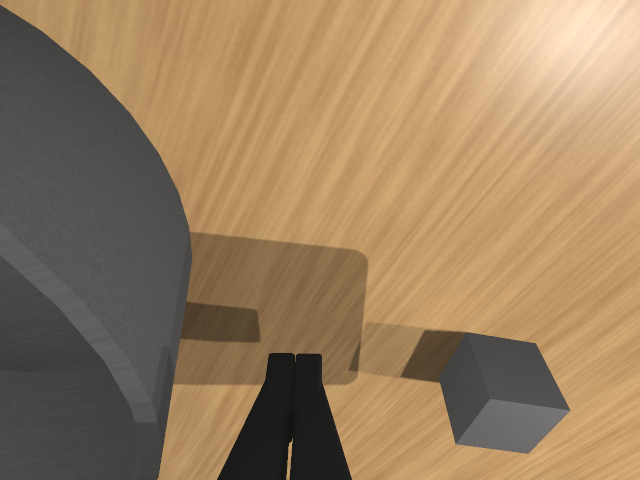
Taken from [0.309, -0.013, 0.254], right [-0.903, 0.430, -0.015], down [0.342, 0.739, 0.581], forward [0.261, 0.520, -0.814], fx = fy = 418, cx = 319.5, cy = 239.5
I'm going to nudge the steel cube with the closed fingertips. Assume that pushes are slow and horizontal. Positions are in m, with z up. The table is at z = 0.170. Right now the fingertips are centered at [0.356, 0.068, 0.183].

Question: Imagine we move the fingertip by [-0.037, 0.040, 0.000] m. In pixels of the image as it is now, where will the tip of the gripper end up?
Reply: [469, 414]

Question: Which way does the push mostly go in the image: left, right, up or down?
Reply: right

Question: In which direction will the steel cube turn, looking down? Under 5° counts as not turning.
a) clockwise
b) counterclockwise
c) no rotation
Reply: b

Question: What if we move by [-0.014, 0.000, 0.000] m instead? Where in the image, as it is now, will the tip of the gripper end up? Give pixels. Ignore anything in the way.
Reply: [342, 355]
